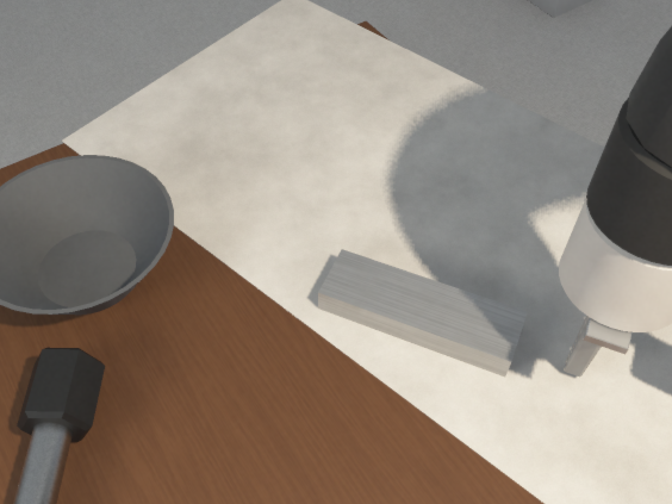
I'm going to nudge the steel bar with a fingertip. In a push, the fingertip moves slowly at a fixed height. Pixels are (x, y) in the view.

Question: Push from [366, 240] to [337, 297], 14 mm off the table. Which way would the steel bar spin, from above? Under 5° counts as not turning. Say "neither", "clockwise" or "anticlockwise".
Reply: anticlockwise
